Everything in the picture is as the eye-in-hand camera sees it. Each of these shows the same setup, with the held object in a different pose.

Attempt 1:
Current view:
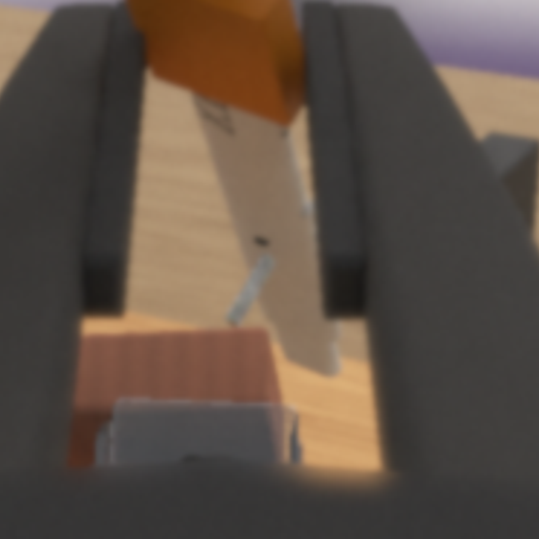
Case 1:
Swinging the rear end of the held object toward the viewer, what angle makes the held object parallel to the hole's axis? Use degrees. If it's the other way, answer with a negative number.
0
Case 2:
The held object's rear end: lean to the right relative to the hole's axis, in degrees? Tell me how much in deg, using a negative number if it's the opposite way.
-15
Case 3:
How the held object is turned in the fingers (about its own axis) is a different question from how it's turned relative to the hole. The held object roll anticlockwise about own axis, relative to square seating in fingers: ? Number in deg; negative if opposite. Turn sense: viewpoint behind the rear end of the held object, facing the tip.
-29
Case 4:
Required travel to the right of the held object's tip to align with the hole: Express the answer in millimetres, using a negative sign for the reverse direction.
-6.9
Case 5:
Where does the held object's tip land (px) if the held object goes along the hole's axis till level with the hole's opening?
[280, 466]
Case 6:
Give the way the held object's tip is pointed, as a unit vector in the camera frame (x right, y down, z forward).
[0.20, 0.59, 0.78]

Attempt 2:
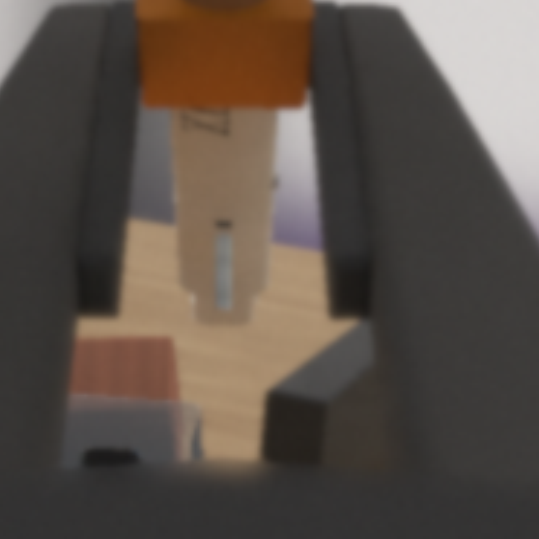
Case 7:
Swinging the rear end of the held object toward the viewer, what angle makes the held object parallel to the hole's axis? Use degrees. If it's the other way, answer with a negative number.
-10
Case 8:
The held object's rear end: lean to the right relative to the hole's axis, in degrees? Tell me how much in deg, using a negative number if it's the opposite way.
-7
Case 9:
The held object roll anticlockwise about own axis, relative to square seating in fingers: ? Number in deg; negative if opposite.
0
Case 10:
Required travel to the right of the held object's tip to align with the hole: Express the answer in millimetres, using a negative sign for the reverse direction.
-6.7
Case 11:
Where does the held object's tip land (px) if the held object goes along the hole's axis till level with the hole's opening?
[179, 466]
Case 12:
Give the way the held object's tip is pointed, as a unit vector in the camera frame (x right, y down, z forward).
[0.02, 0.51, 0.86]

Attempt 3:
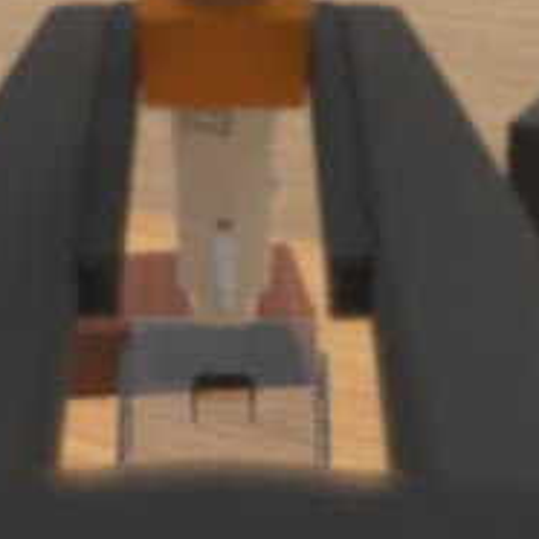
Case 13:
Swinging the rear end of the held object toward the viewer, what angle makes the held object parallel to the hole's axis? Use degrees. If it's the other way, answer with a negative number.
0
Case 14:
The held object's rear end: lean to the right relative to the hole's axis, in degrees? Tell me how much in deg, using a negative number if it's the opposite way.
0
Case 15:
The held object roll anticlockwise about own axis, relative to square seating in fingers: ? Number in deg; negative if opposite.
0
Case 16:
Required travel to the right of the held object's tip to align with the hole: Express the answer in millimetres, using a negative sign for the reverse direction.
0.0
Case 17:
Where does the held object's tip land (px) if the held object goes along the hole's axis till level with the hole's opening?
[223, 388]
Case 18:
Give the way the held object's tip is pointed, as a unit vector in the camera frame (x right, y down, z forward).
[0.02, 0.51, 0.86]

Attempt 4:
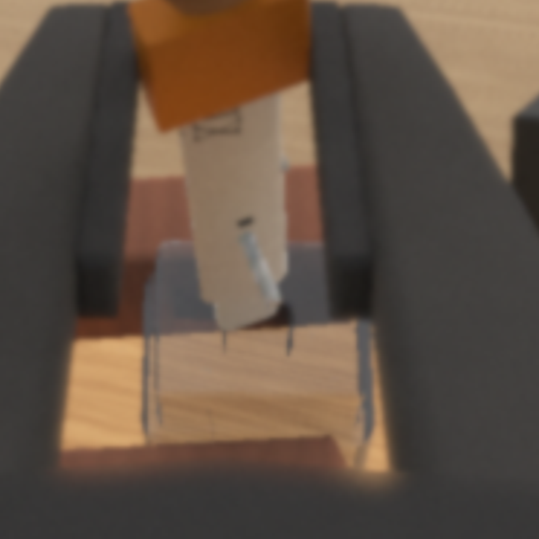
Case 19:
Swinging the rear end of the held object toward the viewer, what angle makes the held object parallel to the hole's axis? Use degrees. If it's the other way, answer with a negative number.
0
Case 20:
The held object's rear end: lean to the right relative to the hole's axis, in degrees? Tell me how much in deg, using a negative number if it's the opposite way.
-3
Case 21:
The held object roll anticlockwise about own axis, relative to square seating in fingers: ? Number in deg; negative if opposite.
21
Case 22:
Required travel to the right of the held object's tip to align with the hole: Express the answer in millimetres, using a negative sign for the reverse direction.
1.1
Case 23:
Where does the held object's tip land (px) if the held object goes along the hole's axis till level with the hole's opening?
[246, 321]
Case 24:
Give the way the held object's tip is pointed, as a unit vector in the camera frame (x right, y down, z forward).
[0.07, 0.50, 0.86]

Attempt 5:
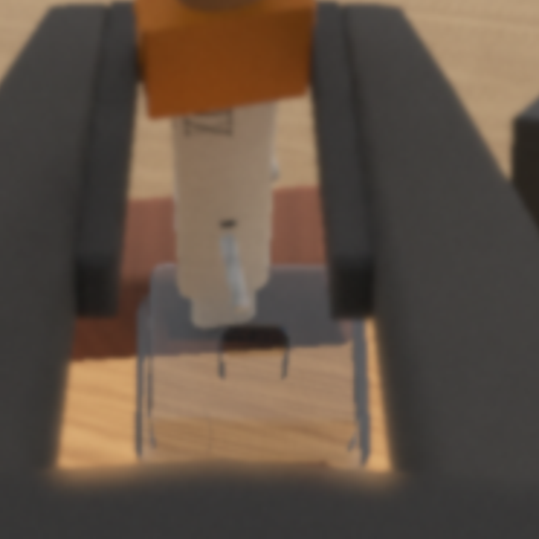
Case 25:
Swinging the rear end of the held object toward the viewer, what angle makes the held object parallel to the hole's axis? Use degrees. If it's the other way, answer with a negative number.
0
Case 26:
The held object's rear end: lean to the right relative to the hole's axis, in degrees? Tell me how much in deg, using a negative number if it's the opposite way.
0
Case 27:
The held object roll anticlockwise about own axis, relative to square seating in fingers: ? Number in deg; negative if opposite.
10
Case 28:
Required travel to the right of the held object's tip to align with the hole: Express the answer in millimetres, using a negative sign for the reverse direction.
2.7
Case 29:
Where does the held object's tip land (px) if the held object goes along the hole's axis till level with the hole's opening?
[223, 319]
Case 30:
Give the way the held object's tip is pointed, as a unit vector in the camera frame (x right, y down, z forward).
[0.02, 0.51, 0.86]
